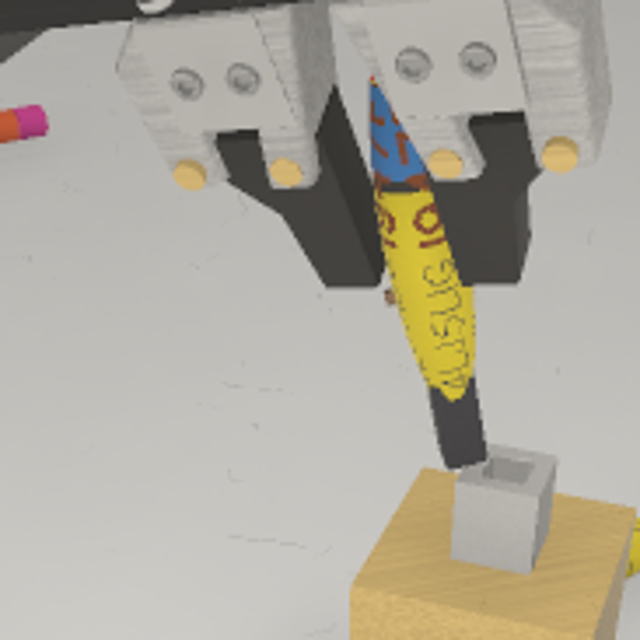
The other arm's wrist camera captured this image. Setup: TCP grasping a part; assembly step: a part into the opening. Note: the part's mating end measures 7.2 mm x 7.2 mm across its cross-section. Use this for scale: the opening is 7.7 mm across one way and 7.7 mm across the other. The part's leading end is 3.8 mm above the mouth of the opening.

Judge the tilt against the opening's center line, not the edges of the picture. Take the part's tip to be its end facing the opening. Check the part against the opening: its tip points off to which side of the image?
Right
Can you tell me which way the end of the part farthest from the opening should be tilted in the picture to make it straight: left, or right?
Right
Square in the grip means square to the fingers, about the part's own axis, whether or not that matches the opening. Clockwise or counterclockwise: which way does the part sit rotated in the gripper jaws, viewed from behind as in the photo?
Counterclockwise
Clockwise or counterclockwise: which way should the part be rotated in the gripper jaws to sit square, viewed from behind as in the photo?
Clockwise
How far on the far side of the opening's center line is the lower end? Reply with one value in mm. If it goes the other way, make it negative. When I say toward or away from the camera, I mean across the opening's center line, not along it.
-3
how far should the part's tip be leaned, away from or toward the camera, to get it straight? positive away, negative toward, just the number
-6°
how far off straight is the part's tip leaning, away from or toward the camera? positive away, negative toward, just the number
+6°
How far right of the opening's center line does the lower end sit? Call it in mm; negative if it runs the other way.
-8
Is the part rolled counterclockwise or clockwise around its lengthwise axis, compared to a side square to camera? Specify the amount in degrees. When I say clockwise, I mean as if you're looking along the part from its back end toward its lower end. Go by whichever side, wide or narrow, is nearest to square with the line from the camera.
Unclear from this view: probably between 4 degrees clockwise and 34 degrees counterclockwise. A closer look or another angle would help.
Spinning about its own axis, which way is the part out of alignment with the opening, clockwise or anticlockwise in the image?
It's out anticlockwise.
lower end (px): [463, 455]
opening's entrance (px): [507, 468]
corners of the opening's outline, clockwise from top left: [491, 453], [534, 461], [524, 483], [480, 475]
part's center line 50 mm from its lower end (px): [412, 174]
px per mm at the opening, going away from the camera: 3.0
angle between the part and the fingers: 18 degrees
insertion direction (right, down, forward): [-0.01, 0.79, 0.61]
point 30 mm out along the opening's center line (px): [523, 305]
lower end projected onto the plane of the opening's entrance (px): [462, 474]
